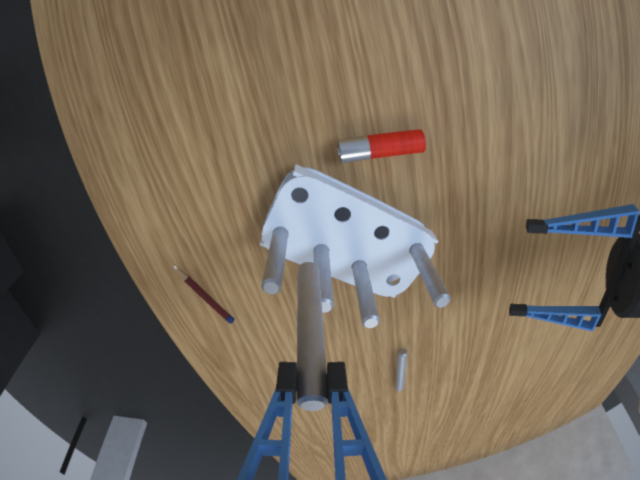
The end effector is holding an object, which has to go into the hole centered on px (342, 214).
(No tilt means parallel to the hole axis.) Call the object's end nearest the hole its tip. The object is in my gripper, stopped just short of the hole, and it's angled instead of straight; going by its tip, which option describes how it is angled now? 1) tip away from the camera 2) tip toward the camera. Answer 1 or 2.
2
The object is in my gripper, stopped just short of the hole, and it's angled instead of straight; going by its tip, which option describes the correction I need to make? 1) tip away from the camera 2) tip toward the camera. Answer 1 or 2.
1
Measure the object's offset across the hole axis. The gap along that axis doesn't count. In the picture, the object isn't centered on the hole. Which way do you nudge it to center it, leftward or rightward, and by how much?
Rightward, 26 mm
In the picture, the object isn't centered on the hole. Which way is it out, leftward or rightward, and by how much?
Leftward, 26 mm
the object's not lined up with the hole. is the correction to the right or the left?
to the right
